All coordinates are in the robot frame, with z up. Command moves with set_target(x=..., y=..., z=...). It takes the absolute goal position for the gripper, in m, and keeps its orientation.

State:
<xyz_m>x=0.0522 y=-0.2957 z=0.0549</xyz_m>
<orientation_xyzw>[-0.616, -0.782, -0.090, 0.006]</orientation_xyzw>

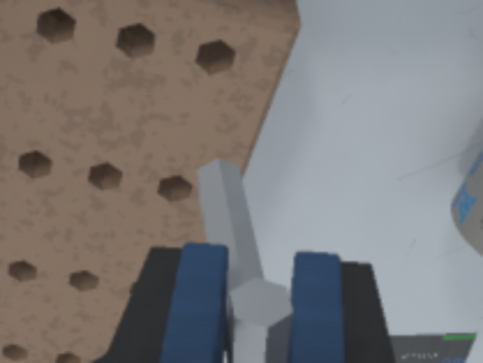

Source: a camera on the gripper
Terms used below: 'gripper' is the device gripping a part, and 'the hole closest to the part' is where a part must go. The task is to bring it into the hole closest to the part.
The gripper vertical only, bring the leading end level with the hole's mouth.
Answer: set_target(x=0.0522, y=-0.2957, z=0.0184)
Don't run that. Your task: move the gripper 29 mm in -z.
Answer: set_target(x=0.0522, y=-0.2957, z=0.0259)
